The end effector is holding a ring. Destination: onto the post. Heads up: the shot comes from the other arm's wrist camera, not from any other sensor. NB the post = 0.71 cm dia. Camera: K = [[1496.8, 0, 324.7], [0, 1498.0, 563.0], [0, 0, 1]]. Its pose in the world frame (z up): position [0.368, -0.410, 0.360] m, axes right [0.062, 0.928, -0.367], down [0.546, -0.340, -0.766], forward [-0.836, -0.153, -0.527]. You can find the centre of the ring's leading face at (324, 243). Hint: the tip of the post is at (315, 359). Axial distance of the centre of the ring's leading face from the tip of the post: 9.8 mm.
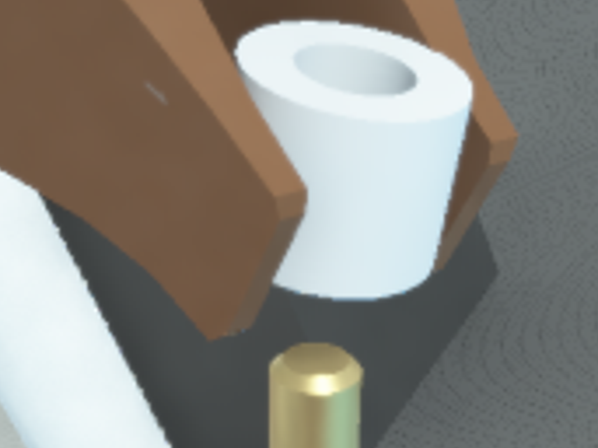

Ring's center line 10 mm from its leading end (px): (347, 112)
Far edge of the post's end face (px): (316, 342)
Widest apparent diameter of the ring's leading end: 221 px
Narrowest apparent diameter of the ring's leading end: 104 px
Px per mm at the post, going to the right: 13.0
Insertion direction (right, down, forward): [-0.03, 0.79, 0.61]
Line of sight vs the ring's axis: 63°
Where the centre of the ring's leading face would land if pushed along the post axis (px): (320, 362)
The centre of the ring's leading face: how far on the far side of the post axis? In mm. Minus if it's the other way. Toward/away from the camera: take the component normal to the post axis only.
-0.4
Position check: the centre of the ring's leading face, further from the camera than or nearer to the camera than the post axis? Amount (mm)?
Nearer, 0.4 mm
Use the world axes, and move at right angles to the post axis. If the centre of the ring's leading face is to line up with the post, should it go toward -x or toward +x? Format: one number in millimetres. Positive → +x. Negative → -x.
-0.5
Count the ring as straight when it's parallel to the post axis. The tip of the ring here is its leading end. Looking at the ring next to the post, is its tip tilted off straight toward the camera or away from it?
Its tip is tilted off away from the camera.
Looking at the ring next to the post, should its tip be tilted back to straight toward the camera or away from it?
Its tip should be tilted back toward the camera.
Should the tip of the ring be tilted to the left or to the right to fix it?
The tip should be tilted to the right.
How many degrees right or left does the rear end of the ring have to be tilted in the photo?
8° left.
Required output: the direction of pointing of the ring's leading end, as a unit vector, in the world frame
[-0.12, -0.50, -0.85]
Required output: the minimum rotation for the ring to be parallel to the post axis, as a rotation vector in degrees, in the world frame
[8, -3, 1]
